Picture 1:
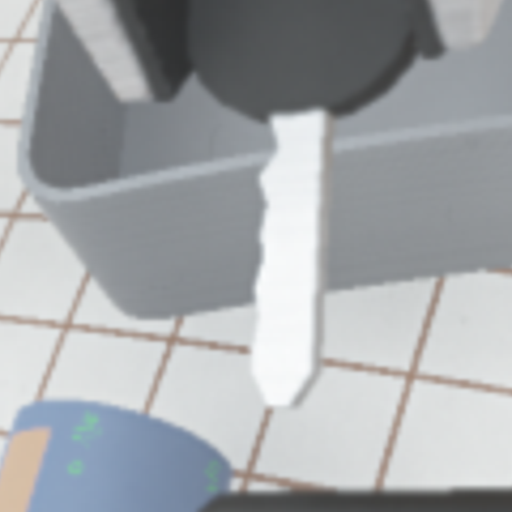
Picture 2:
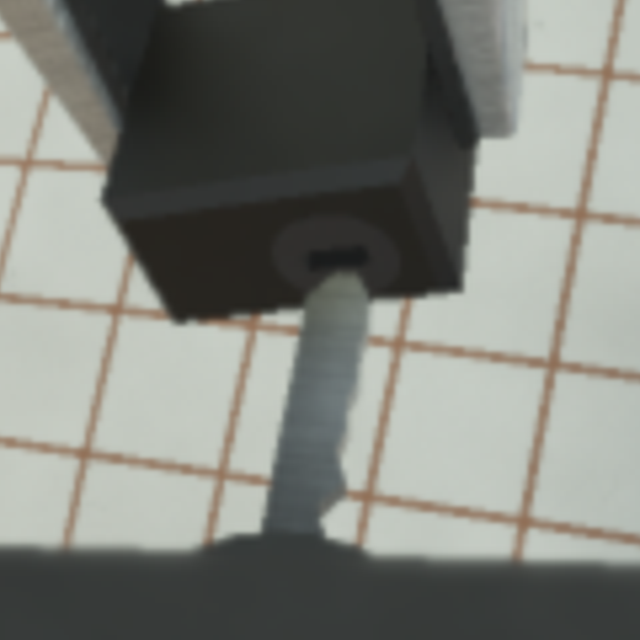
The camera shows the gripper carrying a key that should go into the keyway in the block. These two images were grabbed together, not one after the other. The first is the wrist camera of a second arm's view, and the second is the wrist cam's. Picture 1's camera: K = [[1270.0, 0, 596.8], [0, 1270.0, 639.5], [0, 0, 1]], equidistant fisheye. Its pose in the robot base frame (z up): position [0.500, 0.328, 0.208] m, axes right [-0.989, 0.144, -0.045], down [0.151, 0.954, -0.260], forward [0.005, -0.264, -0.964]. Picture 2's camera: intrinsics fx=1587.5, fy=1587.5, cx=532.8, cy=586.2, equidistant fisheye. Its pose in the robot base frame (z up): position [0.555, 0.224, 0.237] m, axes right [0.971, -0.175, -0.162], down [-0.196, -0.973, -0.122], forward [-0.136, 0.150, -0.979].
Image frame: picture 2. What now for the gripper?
Twist the key 15° anticlockwise, as seen from its tail end. Shift the key 1.3 mm to the left and 5.9 mm further from the camera. Then push it straight in.
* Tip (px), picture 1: (284, 406)
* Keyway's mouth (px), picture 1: (334, 489)
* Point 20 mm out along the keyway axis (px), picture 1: (334, 278)
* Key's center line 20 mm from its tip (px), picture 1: (294, 190)
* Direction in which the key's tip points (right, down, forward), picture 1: [-0.03, 0.99, 0.12]
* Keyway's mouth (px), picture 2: (336, 258)
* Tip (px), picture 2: (346, 282)
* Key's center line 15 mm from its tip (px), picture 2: (321, 421)
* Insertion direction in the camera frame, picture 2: [0.05, -0.87, 0.49]
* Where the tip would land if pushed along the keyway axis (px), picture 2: (356, 219)
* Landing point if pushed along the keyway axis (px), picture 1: (285, 490)
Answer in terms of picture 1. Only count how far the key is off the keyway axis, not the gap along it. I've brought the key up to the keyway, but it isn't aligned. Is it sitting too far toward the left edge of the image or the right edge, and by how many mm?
The left edge, 4.6 mm
